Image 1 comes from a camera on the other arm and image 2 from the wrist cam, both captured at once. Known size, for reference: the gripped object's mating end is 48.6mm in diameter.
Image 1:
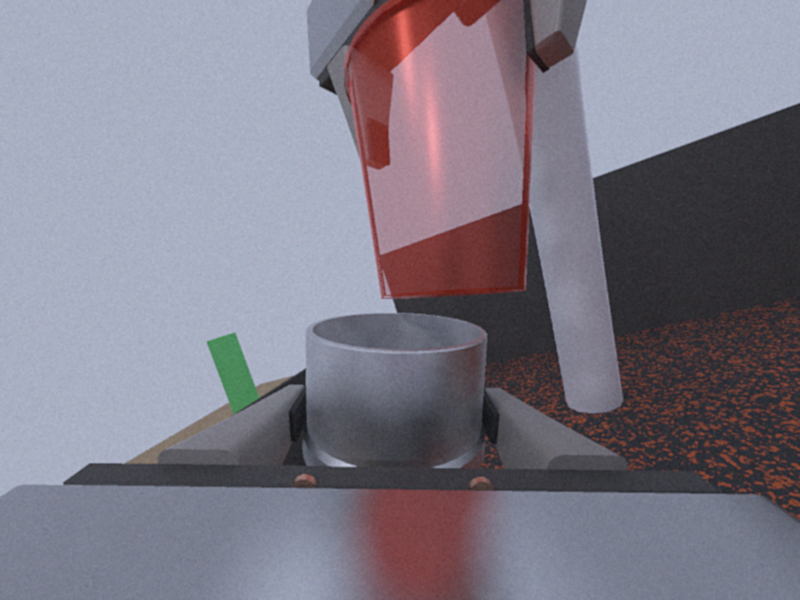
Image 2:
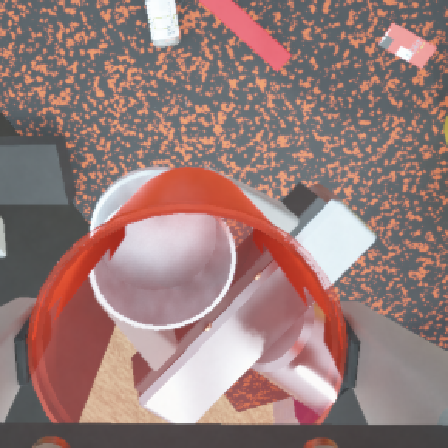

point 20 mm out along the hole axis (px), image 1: [397, 266]
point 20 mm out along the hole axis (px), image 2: [169, 289]
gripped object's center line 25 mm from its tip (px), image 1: [446, 223]

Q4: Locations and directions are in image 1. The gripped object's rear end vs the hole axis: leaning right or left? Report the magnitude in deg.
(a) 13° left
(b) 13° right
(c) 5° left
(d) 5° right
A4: c

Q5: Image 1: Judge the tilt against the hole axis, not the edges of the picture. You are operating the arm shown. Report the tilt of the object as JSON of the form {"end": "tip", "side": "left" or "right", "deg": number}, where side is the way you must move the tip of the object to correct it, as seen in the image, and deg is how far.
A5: {"end": "tip", "side": "left", "deg": 5}
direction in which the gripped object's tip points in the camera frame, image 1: [0.06, 1.00, 0.01]
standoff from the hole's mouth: 10.6 mm
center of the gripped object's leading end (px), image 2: [189, 231]
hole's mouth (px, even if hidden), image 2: [164, 264]
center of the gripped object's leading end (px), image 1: [450, 295]
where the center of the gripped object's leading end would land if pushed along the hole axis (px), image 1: [448, 324]
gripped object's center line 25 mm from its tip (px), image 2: [189, 259]

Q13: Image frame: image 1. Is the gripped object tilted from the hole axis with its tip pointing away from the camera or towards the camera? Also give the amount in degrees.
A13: 7° towards
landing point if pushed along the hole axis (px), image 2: [185, 221]
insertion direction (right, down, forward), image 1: [-0.02, 0.99, 0.13]

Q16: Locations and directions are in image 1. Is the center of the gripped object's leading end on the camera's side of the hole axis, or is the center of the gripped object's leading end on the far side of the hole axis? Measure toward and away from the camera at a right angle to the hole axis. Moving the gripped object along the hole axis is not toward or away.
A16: far side
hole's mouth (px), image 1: [396, 326]

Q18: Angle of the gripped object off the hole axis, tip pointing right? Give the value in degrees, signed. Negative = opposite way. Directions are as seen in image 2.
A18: 8

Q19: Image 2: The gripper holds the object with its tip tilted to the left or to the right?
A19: The tip is tilted to the right.
